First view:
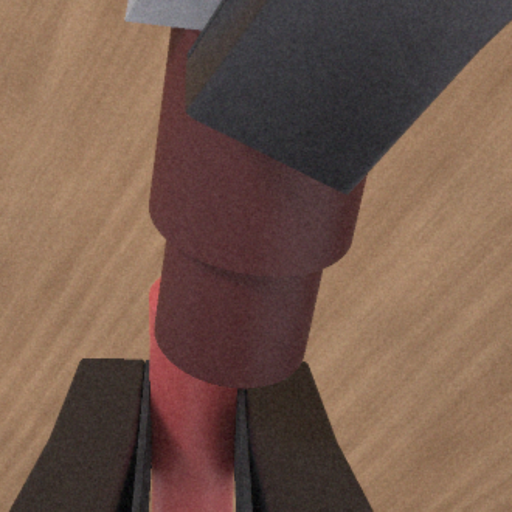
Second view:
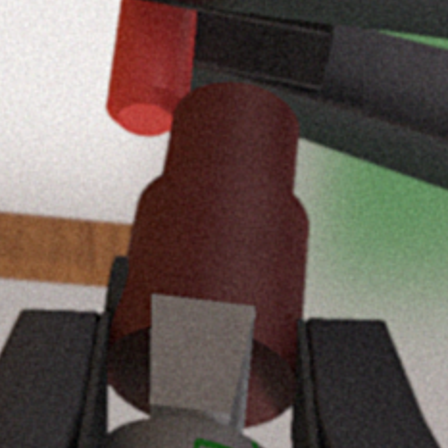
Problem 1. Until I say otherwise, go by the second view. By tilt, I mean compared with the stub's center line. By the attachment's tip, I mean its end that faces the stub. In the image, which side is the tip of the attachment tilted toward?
Right
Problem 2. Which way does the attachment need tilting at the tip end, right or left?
Left
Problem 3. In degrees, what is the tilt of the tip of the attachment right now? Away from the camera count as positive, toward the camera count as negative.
+6.6°
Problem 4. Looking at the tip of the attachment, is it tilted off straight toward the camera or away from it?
Away
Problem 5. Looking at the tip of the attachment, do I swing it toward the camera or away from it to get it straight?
Toward
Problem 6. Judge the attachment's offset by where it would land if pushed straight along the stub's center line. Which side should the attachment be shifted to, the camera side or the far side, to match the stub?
The far side, 4.7 mm.
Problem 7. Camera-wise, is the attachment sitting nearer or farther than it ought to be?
nearer
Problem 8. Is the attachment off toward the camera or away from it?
toward
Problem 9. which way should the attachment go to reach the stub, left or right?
left
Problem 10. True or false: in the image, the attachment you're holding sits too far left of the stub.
False
